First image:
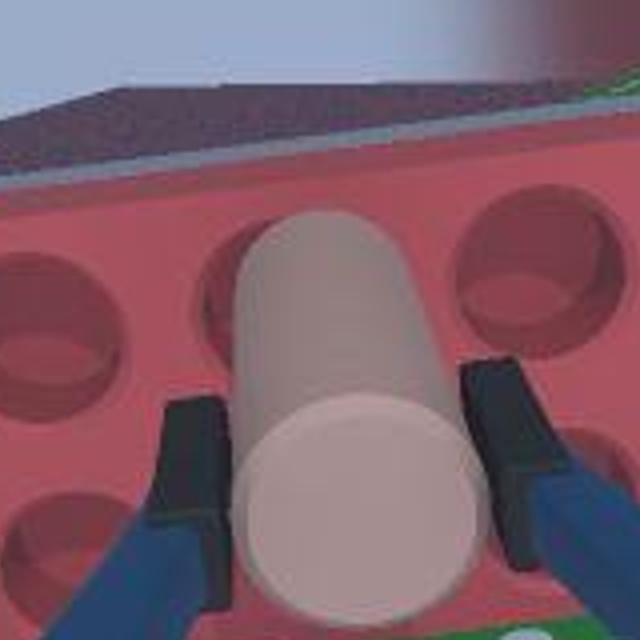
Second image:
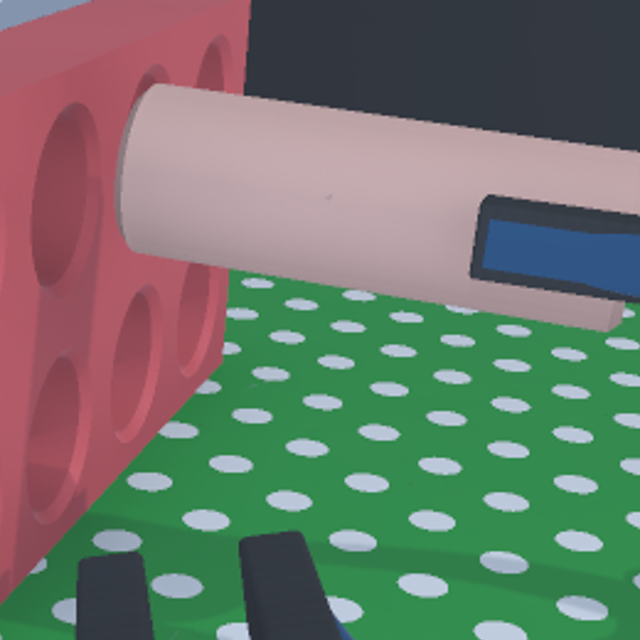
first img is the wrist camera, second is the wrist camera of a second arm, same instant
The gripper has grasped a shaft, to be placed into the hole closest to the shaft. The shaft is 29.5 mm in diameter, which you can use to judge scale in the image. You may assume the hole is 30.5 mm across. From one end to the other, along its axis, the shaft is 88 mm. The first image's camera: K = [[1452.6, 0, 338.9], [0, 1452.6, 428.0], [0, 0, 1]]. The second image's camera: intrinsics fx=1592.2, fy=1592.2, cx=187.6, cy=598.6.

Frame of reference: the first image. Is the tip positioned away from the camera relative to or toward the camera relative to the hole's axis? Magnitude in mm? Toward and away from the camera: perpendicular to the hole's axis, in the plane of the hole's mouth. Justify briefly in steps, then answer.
The first image: tip at (323, 293), hole at (288, 314)
The second image: tip at (138, 167), hole at (67, 202)
Let g be the gap along the axis, d the offset away from the first image's camera, and s the offset to the right in the first image
s ≈ 6.3 mm
In the first image it looks -3.1 mm out along the axis: 0.29 g + 0.96 d - 0.04 s = -3.1
In the second image it looks 11.8 mm out along the axis: 0.94 g + 0.09 d + 0.33 s = 11.8
Solving: g = 10.9 mm, d = -6.3 mm
=> toward, 6.3 mm
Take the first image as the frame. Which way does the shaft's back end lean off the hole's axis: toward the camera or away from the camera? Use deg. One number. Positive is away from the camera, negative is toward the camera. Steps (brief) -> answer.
If it were straight, the shaft would be seen about 16° from end-on
It's seen about 17° from end-on
Its back end leans 17 - 16 = 1° away from the camera, so its tip points toward the camera
=> 1
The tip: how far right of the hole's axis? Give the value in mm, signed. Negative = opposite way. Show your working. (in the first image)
Tip at (323, 293), hole at (288, 314)
Gap along the axis ≈ 10.9 mm
Pushed straight in, it lands at (320, 275)
Its miss has a component of 35.9 px right
Scale that way ≈ 5.71 px/mm
Offset = 35.9 / 5.71 = 6.3 mm
=> 6.3
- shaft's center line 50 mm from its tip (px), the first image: (341, 400)
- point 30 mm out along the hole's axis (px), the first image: (292, 370)
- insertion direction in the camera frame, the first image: [-0.05, -0.36, 0.93]
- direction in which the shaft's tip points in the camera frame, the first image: [-0.06, -0.38, 0.92]
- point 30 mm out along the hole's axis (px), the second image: (228, 225)
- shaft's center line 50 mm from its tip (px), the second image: (414, 210)
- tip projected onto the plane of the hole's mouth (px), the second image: (81, 159)
